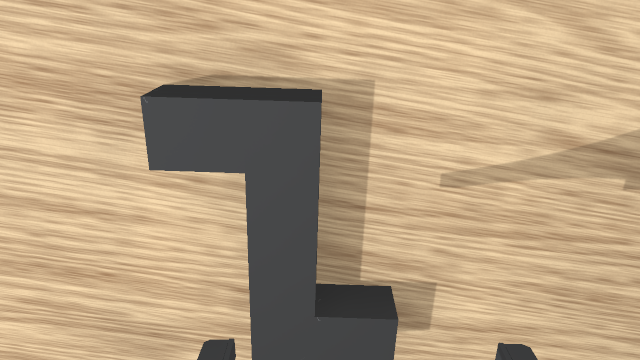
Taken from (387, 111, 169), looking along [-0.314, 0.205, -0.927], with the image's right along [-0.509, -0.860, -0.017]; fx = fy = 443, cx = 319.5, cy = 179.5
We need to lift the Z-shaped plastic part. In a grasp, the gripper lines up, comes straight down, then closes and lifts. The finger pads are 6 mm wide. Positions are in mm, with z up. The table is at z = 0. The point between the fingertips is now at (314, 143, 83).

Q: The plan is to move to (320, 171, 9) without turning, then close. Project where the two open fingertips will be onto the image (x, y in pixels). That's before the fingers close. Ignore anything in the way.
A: (206, 231) and (363, 233)

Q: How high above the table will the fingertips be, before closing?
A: 9 mm

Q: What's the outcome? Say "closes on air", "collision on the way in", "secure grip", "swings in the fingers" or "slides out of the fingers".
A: secure grip

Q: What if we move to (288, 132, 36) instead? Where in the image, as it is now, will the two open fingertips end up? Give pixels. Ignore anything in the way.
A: (326, 288) and (506, 291)

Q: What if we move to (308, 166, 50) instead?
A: (209, 312) and (403, 315)

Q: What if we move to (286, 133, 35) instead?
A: (328, 290) and (505, 293)
